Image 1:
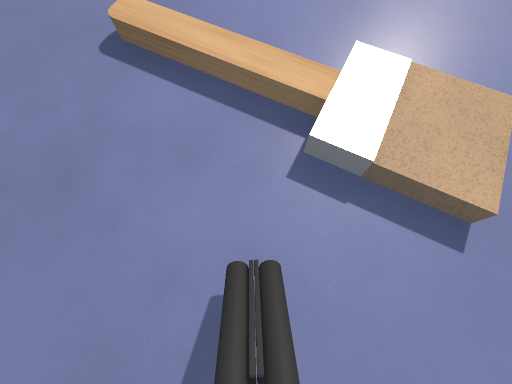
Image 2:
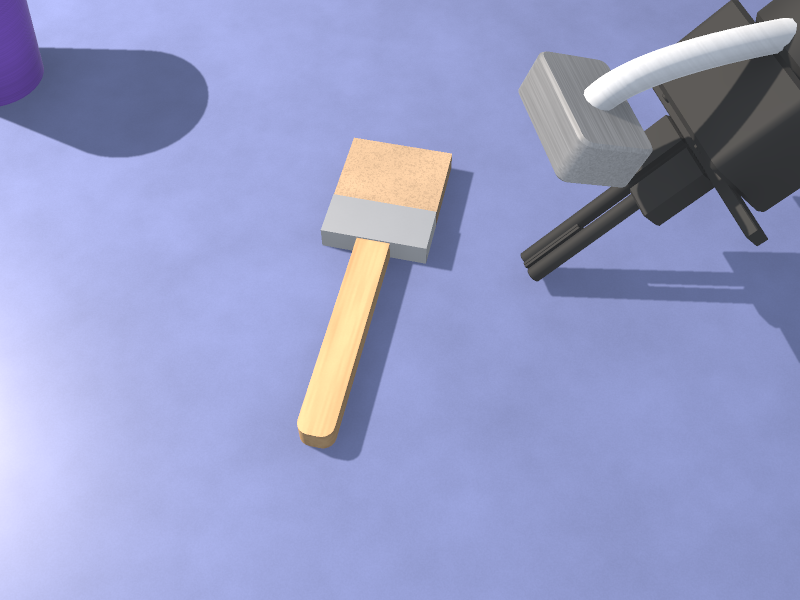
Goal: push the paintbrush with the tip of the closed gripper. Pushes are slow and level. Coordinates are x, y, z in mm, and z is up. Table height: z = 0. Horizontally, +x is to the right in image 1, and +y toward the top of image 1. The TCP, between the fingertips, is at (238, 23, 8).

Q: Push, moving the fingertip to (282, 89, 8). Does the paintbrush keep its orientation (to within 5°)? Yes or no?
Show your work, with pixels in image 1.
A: The push goes from (253, 269) to (356, 109).
In image 1, it goes mostly up.
The center of mass is at (331, 95).
The push's line passes right of the center of mass.
Pushing up, right of the center of mass, turns it counterclockwise.
Answer: No
